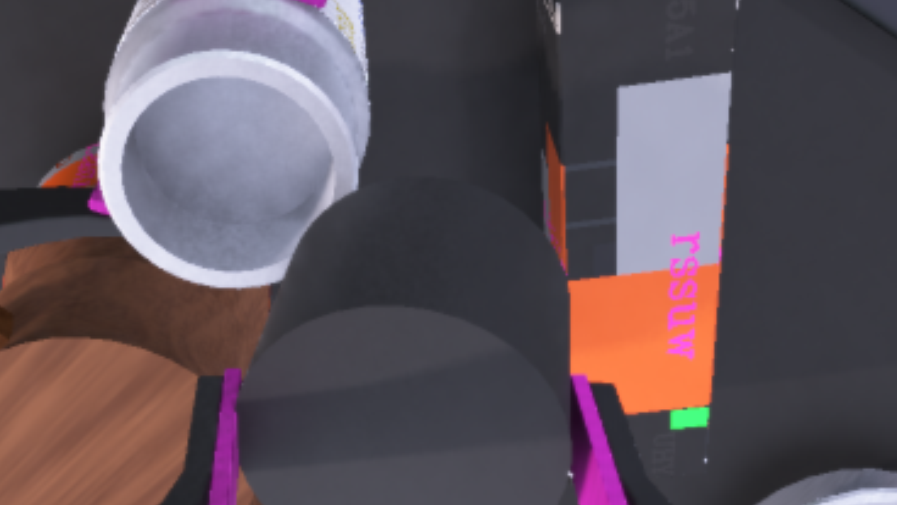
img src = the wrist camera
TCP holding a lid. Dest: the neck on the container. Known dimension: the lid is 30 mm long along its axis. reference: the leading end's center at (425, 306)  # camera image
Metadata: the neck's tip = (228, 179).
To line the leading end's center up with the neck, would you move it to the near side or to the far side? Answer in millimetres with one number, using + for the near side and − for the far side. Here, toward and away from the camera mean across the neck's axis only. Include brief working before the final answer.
Leading end at (425, 306), neck at (228, 179)
Gap along the axis ≈ 5.9 mm
Pushed straight on, it lands at (422, 282)
Its miss has a component of 103.4 px to the far side
Scale that way ≈ 6.91 px/mm
Offset = 103.4 / 6.91 = 15.0 mm
=> 15.0

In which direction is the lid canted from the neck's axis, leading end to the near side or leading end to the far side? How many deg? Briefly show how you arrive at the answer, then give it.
Leading end at (425, 306)
20 mm back along its center line: (408, 397)
If it were straight, that would be at (437, 399)
The difference has a component of 0.6 px to the near side
At about 7.05 px/mm, that's 0.6 / 7.05 = 0.1 mm
Its rear end leans asin(0.1 / 20) = 0° that way
=> 0°

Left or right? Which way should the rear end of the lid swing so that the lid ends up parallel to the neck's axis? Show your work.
Leading end at (425, 306)
20 mm back along its center line: (408, 397)
If it were straight, that would be at (437, 399)
The difference has a component of 29.4 px left
At about 8.77 px/mm, that's 29.4 / 8.77 = 3.4 mm
Its rear end leans asin(3.4 / 20) = 10° that way, so its leading end points right
=> Right
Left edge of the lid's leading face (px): (286, 294)
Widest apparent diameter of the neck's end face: 251 px
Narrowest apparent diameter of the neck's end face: 226 px
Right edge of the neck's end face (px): (353, 179)
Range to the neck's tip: 14.6 cm
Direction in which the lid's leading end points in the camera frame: [0.16, -0.57, 0.80]
